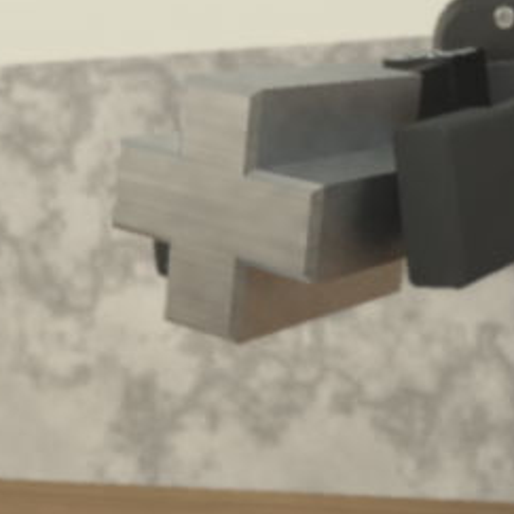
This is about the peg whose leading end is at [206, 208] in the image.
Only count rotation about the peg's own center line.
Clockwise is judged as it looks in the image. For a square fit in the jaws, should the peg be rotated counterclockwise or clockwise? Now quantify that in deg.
Counterclockwise, 12 degrees
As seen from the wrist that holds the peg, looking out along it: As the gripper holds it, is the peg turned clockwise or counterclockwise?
Counterclockwise
